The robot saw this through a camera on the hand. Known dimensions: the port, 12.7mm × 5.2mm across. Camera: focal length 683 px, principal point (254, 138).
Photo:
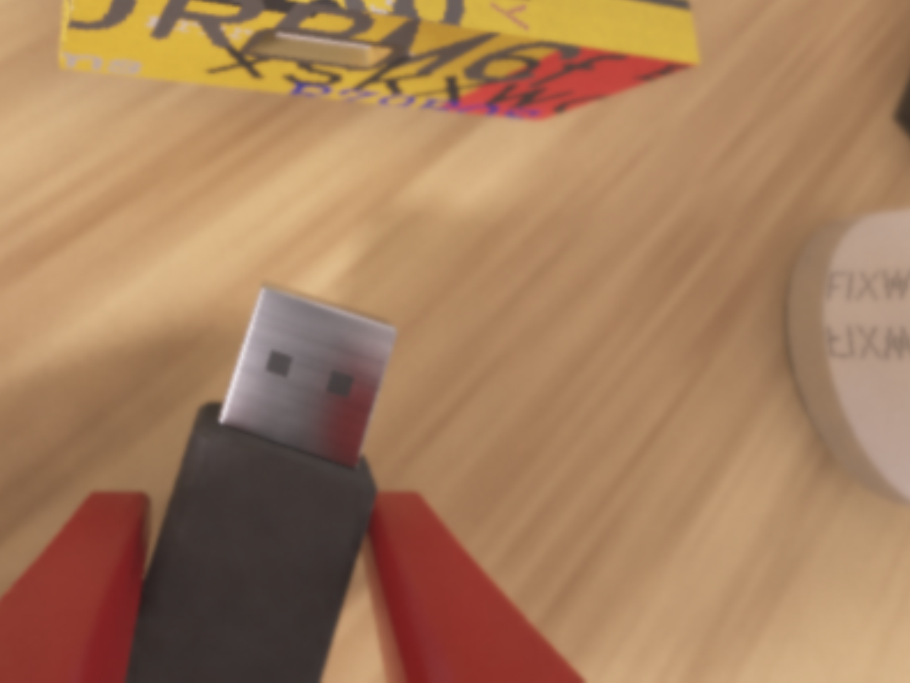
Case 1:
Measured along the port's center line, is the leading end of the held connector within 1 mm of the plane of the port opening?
no
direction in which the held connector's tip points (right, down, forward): [0.30, -0.95, 0.07]
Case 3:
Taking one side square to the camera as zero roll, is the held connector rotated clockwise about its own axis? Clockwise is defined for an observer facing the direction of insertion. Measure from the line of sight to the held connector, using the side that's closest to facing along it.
yes
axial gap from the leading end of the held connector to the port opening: 23.2 mm
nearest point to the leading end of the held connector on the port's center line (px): (328, 302)
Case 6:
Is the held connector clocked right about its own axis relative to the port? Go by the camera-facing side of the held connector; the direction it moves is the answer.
no
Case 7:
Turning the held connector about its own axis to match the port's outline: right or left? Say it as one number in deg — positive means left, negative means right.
-19.4
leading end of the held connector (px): (327, 302)
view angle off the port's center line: 68.6°
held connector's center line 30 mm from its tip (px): (221, 650)
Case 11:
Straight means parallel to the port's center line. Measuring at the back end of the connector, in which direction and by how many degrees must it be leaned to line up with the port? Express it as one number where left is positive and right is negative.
-18.6°
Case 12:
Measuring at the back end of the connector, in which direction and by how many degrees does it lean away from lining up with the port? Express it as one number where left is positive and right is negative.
+18.6°
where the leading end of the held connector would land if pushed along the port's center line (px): (321, 50)
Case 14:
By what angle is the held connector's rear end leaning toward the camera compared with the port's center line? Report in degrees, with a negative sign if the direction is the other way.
-8.0
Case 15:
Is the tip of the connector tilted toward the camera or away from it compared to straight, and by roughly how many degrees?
Toward the camera, 8.0°
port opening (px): (321, 50)
